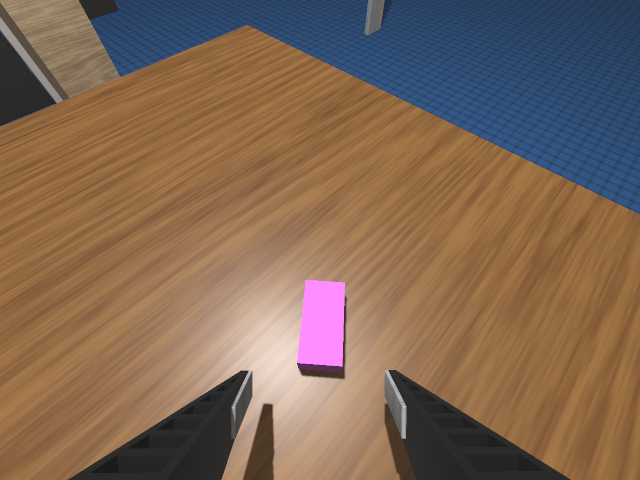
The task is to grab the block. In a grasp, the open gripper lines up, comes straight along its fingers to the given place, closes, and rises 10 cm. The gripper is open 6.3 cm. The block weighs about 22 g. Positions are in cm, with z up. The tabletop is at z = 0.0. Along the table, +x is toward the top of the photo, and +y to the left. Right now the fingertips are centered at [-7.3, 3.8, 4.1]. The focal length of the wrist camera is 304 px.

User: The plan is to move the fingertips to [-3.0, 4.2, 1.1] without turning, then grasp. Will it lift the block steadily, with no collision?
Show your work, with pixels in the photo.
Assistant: Open fingertips: [263, 316] and [362, 316]
Their height above the table: 1.1 cm
Way in: clear.
The fingers overlap it by 1.2 cm from their tips.
Width at the pads: 2.5 cm
Once gripped, the pads press on it head-on.
Weight: about 22 g
Center of mass: [322, 324]
The pads can hold that.
Answer: Yes.
